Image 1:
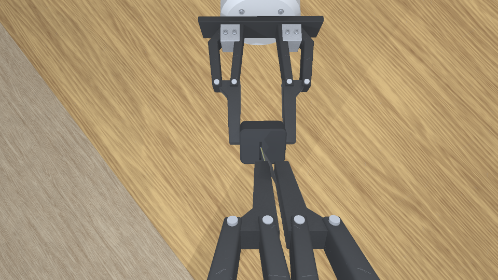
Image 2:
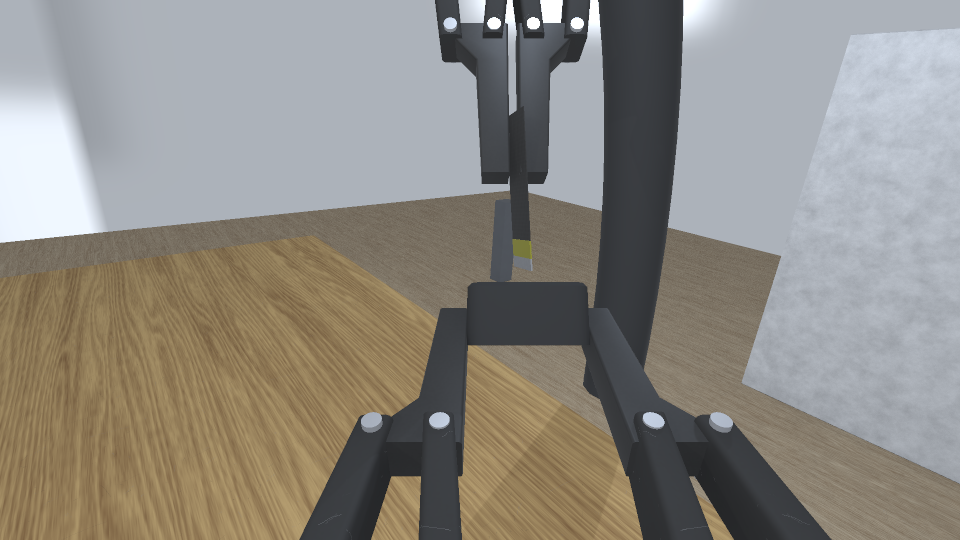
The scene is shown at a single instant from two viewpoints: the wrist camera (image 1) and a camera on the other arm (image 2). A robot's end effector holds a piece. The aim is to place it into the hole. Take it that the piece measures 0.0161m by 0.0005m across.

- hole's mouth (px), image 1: [260, 151]
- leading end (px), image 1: [263, 156]
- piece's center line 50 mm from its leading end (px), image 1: [274, 176]
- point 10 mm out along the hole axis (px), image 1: [261, 157]
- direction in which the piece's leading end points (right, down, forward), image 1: [-0.07, -0.15, 0.99]
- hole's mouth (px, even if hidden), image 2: [528, 289]
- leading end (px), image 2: [522, 268]
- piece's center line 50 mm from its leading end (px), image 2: [514, 119]
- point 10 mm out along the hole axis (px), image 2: [527, 261]
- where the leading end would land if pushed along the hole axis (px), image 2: [523, 289]
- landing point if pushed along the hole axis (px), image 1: [262, 151]

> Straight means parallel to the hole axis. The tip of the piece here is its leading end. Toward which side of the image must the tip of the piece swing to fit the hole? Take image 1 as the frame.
Right

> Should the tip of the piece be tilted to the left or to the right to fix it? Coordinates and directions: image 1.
The tip should be tilted to the right.

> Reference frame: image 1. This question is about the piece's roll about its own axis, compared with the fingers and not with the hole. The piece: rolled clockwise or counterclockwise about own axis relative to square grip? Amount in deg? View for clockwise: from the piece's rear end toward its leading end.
counterclockwise, 16°

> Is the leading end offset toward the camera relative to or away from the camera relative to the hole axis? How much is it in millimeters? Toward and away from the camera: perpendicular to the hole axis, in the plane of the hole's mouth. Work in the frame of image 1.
away, 0.5 mm

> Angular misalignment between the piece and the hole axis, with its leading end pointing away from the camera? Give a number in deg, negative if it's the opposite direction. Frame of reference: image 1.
17

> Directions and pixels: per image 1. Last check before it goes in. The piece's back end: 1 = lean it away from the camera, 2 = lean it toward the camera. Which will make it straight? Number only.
1

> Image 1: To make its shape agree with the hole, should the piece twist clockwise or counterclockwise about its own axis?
clockwise

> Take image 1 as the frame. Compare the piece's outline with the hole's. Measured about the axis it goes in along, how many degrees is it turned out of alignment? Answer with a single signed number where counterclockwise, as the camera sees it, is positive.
+16 degrees
